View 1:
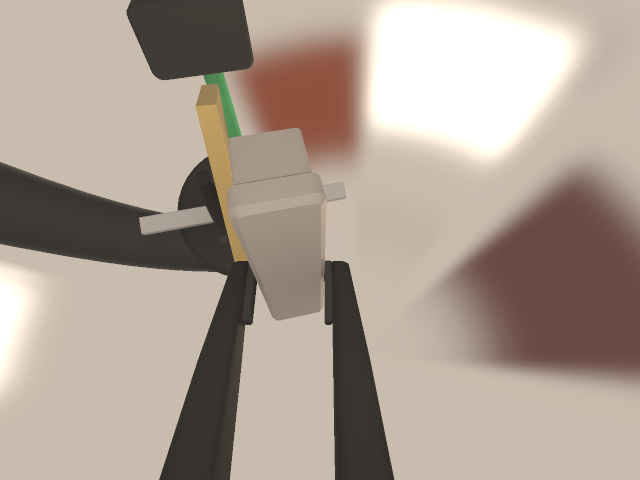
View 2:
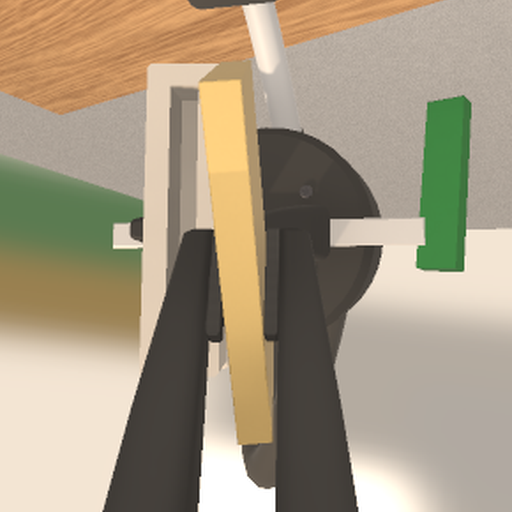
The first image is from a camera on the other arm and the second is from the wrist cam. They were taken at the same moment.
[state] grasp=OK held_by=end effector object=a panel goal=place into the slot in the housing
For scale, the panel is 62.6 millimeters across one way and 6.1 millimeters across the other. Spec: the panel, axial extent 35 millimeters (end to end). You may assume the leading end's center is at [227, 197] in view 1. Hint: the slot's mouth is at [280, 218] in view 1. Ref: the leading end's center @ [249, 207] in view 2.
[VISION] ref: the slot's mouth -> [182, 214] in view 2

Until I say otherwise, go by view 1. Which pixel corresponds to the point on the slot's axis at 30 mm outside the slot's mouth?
[268, 156]
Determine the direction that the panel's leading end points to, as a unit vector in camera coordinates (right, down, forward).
[0.24, 0.57, -0.79]
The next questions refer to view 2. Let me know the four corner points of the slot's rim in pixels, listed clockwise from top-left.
[170, 86], [198, 85], [194, 351], [164, 351]
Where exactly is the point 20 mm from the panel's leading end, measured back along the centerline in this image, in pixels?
[244, 243]
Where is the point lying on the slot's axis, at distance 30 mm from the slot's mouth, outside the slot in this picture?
[148, 205]
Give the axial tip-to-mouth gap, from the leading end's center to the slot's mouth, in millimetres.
12.5
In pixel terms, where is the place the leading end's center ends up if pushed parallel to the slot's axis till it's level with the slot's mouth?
[253, 211]
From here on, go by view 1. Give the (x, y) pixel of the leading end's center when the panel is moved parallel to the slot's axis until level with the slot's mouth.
[230, 225]
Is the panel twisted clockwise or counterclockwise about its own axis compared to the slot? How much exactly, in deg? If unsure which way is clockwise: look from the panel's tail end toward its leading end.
3.4 degrees counterclockwise
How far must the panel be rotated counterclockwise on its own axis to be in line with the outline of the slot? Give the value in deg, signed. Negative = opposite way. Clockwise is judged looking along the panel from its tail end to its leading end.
-3.4
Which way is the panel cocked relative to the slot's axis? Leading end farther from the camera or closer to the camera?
closer
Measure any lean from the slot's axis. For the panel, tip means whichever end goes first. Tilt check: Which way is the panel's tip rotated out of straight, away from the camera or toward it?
The tip is rotated 23.4° toward the camera.
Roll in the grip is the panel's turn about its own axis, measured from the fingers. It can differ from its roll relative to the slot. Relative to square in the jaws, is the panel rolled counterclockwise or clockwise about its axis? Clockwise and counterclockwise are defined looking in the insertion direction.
counterclockwise
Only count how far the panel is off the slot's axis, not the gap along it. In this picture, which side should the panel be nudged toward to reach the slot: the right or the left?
It should be nudged toward the right.
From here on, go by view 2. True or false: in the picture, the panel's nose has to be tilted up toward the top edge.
False
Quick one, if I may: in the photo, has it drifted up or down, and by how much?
Up, 0.9 mm
